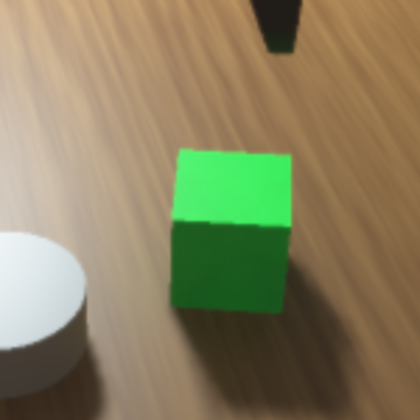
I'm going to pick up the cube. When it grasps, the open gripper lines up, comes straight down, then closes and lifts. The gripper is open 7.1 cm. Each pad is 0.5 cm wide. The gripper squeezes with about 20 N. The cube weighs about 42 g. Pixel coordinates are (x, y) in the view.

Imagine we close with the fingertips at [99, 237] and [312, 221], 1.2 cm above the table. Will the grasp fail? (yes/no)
no
